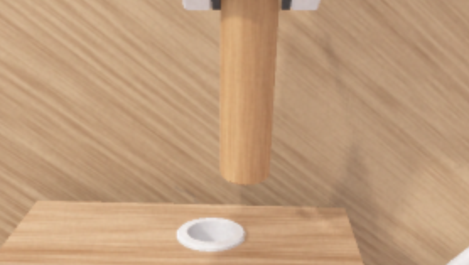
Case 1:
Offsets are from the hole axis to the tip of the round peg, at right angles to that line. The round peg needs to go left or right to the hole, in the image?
Left

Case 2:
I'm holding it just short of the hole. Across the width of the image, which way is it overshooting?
To the right.

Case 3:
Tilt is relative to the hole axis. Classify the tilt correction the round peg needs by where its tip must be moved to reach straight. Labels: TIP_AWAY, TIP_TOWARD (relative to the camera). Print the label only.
TIP_TOWARD
